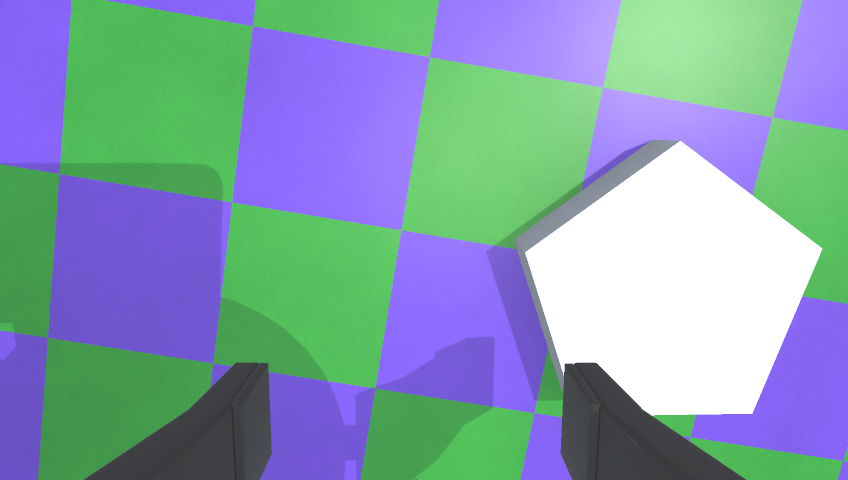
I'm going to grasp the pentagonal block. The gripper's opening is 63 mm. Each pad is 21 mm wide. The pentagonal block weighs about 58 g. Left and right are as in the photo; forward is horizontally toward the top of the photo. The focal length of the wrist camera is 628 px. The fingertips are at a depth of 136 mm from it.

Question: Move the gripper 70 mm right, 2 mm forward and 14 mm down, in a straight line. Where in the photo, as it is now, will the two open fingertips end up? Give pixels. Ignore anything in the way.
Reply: [578, 371] and [840, 371]

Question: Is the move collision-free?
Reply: Yes

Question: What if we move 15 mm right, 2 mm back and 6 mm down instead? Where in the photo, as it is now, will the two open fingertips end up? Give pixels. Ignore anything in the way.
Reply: [343, 403] and [622, 403]

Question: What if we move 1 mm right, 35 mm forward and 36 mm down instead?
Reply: [300, 223] and [540, 224]

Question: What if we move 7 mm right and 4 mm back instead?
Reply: [304, 426] and [594, 426]

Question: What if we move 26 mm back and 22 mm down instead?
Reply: [294, 468] and [539, 468]
